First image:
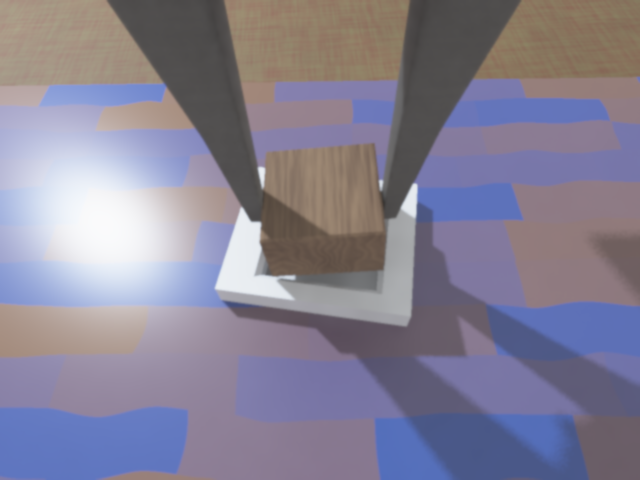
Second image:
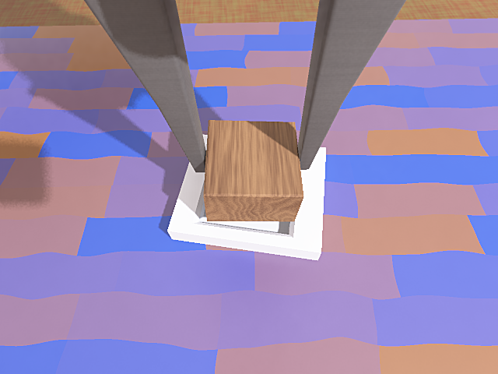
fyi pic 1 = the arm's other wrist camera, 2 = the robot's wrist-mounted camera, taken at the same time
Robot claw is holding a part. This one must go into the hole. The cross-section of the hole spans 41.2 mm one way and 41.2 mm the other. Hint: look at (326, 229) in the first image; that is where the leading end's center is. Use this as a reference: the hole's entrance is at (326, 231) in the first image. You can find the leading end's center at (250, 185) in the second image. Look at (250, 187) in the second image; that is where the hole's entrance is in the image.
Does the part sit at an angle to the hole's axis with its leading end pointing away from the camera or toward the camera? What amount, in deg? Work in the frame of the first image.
toward, 1°
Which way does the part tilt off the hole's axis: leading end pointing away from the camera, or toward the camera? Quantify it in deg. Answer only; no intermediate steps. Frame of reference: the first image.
toward, 1°
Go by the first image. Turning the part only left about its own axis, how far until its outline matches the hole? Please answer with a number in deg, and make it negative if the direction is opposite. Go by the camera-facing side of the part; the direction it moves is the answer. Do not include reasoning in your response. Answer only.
+10
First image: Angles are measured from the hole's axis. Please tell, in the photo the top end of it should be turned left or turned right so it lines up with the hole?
right
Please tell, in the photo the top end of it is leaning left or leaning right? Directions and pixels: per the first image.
left
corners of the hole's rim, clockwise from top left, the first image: (284, 183), (385, 194), (376, 288), (260, 272)
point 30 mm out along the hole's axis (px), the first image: (325, 178)
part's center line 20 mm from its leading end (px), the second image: (252, 159)
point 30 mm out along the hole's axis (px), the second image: (248, 146)
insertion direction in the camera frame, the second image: [0.02, 0.53, 0.85]
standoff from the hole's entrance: 2 mm
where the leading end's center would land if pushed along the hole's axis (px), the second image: (250, 187)
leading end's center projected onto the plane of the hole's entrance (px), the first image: (326, 231)
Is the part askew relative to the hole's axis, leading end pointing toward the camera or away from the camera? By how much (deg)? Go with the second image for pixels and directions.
away, 1°
